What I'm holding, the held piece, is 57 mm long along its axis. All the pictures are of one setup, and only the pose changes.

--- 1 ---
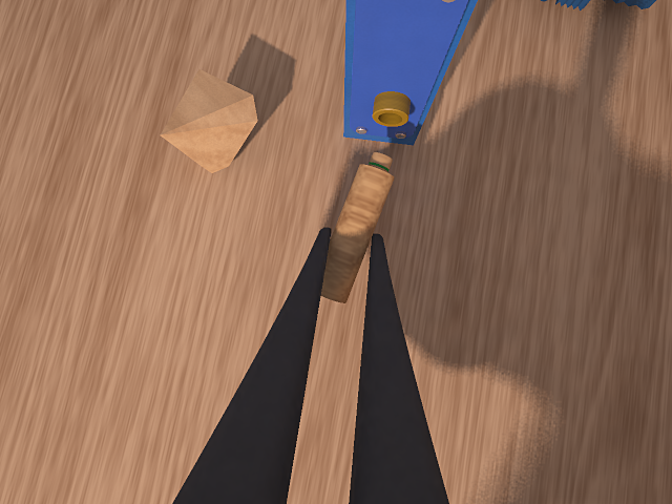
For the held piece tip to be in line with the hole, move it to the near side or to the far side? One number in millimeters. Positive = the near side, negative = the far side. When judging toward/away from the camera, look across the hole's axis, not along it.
2

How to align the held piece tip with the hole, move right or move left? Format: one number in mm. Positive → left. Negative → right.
-1

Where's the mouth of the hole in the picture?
(390, 118)

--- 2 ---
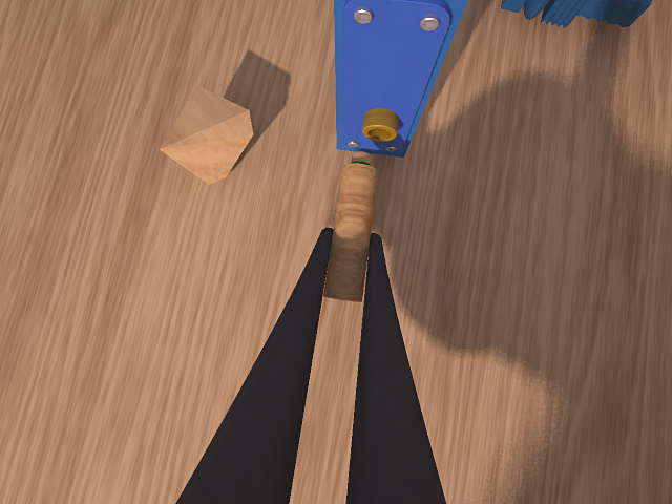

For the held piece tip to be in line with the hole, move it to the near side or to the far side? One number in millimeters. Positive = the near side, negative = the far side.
0

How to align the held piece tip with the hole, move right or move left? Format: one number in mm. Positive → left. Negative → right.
-6

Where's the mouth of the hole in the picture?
(379, 134)
